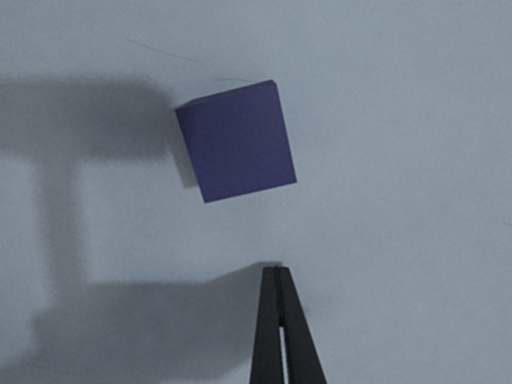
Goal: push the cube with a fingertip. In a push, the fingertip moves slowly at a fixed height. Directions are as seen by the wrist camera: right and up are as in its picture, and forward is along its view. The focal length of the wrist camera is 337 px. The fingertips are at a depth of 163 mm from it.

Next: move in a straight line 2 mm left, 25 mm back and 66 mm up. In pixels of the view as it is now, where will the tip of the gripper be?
[275, 122]

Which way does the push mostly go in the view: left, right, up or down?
up

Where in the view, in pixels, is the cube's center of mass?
[240, 137]

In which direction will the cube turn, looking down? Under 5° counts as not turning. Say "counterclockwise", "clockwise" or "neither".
counterclockwise
